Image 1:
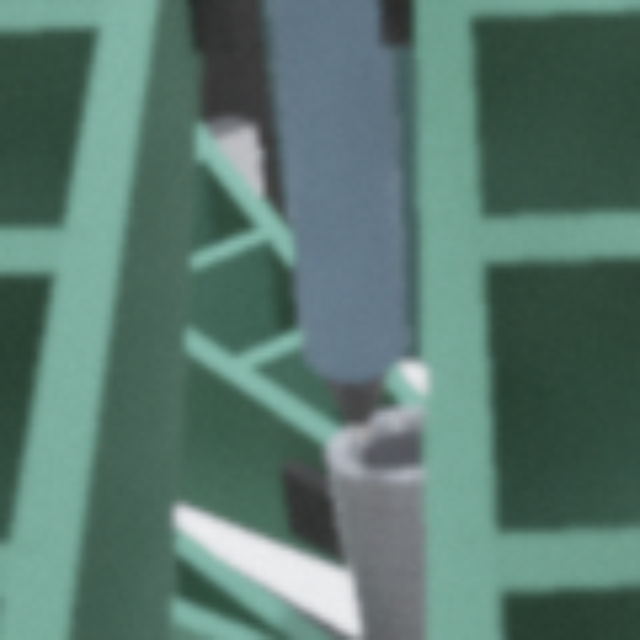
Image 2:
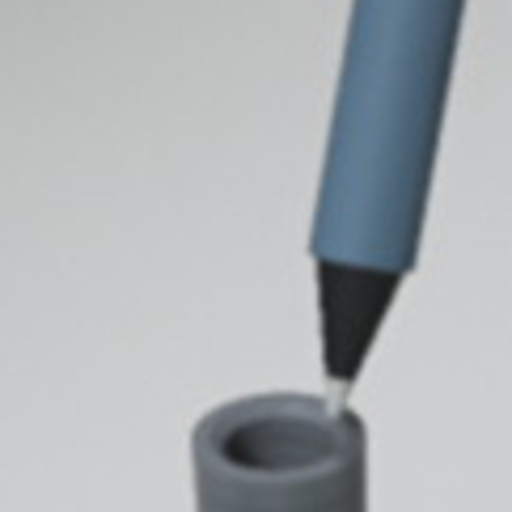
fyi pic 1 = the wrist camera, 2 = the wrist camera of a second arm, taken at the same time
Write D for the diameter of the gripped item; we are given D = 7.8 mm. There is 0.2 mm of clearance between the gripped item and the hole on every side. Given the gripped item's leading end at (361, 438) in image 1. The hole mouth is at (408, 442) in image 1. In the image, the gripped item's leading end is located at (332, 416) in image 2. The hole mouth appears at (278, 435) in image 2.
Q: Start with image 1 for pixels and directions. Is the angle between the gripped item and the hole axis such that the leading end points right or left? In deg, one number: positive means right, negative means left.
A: -3
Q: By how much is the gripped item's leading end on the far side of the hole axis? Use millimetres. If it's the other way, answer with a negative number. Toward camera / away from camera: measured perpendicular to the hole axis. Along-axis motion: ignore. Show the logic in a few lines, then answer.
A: Image 1: leading end at (361, 438), hole at (408, 442)
Image 2: leading end at (332, 416), hole at (278, 435)
Let g be the gap along the axis, d the offset away from image 1's camera, and s the offset to the right in image 1
s ≈ -3.6 mm
In image 1 it looks 0.8 mm out along the axis: 0.9 g + 0.43 d = 0.8
In image 2 it looks 1.1 mm out along the axis: 0.86 g - 0.39 d + 0.32 s = 1.1
Solving: g = 1.8 mm, d = -1.9 mm
Answer: -1.9
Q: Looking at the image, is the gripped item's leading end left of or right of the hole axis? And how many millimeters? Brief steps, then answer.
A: Leading end at (361, 438), hole at (408, 442)
Gap along the axis ≈ 1.8 mm
Pushed straight in, it lands at (364, 459)
Its miss has a component of 46.3 px left
Scale that way ≈ 12.98 px/mm
Offset = 46.3 / 12.98 = 3.6 mm
Answer: left, 3.6 mm
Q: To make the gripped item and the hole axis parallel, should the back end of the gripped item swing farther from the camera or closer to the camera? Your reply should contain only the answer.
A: farther
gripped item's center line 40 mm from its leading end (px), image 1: (332, 45)
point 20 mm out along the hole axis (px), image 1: (371, 204)
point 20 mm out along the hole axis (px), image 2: (266, 178)
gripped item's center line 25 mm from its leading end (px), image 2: (396, 69)
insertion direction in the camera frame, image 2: [0.02, 0.78, 0.63]
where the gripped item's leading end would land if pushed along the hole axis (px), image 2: (333, 438)
